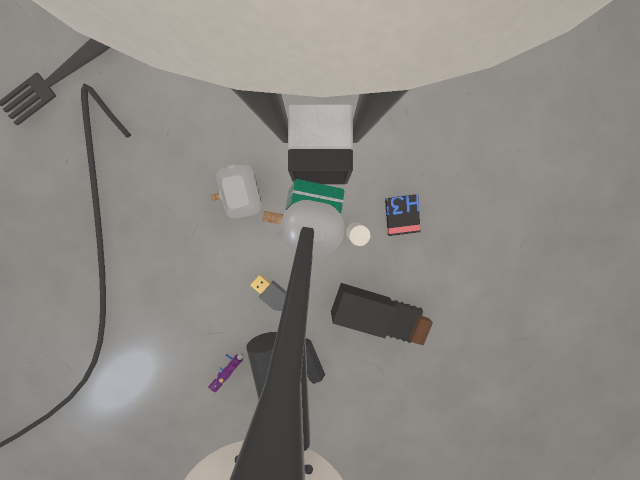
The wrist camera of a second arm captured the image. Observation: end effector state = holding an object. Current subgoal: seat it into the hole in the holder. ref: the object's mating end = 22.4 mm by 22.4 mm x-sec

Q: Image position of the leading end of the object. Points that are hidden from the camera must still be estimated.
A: (315, 188)
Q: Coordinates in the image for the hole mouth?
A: (320, 177)
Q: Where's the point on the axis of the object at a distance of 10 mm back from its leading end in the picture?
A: (311, 209)
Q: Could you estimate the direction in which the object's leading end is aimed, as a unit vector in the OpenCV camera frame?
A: [0.15, -0.99, 0.05]
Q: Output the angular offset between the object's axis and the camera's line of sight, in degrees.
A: 77
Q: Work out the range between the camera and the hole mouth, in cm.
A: 13.8 cm
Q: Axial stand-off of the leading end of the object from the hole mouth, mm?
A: 5.0 mm
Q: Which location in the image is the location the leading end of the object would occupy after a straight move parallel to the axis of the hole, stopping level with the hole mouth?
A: (315, 177)
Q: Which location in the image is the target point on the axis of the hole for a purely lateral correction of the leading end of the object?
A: (320, 188)
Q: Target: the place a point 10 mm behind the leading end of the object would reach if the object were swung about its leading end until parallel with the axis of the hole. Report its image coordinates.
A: (315, 209)
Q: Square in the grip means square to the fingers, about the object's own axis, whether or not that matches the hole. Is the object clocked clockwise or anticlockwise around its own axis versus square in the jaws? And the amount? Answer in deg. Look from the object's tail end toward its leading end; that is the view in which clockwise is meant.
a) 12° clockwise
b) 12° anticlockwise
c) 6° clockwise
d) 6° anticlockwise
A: a
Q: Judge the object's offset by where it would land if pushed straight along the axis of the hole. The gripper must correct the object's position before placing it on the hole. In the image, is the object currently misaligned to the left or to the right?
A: To the left
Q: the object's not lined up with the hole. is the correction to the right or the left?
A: to the right
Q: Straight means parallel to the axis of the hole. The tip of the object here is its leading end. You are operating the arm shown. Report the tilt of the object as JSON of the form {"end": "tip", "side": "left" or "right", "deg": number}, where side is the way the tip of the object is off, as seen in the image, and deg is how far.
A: {"end": "tip", "side": "right", "deg": 9}
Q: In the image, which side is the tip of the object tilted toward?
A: Right
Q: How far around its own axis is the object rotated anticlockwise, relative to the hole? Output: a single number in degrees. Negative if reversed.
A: -13
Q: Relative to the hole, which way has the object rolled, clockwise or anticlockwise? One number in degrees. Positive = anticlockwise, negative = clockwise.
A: -13
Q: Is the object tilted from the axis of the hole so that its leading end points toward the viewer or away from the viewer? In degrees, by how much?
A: 1° away
